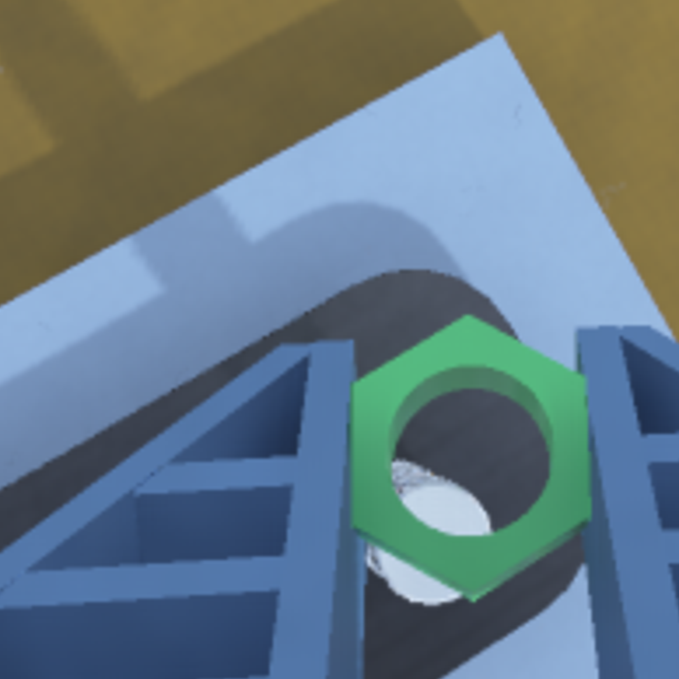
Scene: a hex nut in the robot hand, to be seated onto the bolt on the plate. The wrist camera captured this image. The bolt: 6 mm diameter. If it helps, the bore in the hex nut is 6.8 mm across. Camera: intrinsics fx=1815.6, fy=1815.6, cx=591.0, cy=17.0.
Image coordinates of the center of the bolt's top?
(434, 543)

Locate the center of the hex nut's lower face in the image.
(471, 467)

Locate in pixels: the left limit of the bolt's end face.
(375, 544)

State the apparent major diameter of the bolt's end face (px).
122

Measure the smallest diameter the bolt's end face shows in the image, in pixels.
115

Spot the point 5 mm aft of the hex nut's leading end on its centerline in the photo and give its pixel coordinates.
(470, 449)

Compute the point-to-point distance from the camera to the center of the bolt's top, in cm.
9.3 cm

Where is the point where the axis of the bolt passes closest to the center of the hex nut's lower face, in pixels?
(475, 572)

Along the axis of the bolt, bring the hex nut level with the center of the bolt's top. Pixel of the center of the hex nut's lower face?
(431, 451)

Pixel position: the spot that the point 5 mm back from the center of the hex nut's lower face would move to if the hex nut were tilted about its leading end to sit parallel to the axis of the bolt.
(491, 475)

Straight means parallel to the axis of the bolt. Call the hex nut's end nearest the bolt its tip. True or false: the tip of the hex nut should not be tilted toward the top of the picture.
False

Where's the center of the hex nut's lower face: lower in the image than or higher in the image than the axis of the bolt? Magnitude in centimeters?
0.44 cm higher

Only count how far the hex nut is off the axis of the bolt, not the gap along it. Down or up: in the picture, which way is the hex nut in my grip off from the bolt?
up

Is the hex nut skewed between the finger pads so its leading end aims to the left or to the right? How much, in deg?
0°

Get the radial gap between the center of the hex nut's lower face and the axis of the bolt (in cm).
0.44
